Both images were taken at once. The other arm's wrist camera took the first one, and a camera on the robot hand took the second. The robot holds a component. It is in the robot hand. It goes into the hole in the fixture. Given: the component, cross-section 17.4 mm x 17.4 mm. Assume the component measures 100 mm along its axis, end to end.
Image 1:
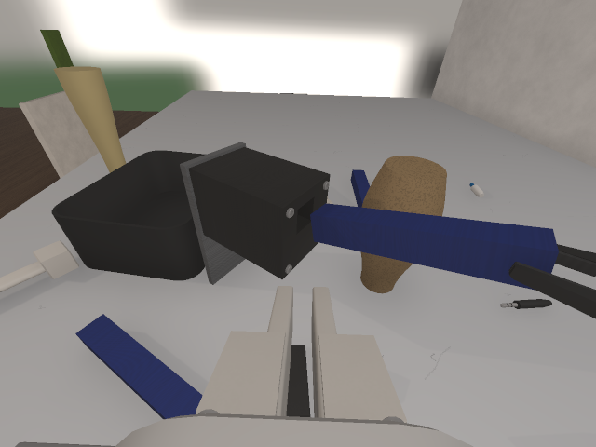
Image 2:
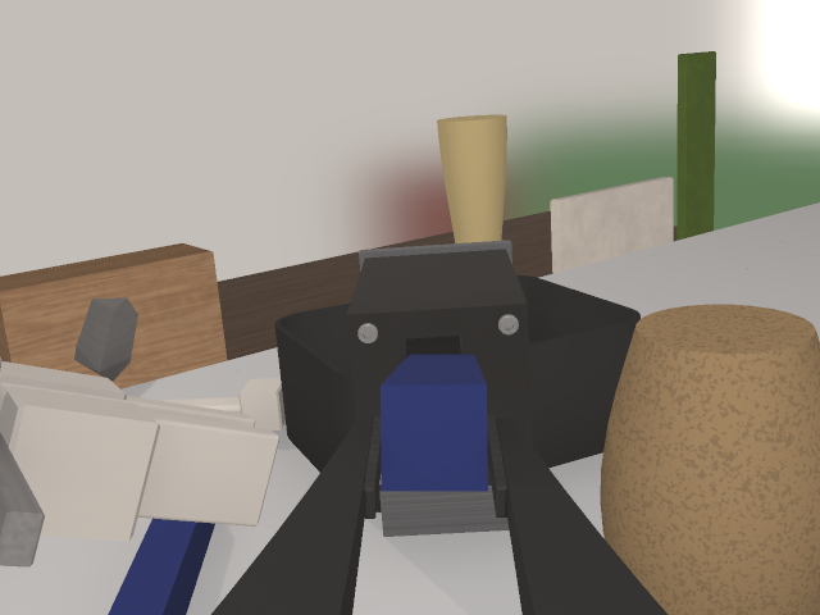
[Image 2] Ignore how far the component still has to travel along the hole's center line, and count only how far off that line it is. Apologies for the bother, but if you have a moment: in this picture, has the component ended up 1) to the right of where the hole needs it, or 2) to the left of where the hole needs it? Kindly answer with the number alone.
1

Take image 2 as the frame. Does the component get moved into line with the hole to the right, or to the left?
left

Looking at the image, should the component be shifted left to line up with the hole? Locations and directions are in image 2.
Yes

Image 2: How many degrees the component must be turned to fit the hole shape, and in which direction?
3° counterclockwise

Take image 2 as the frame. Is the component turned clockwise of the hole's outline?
Yes.

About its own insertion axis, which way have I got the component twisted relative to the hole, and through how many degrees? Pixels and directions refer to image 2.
Clockwise, through 3 degrees.

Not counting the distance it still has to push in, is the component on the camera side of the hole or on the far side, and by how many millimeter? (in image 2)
On the far side, 2.3 mm.

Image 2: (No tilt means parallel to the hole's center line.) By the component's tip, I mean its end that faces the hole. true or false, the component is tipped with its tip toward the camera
false

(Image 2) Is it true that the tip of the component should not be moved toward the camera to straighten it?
No
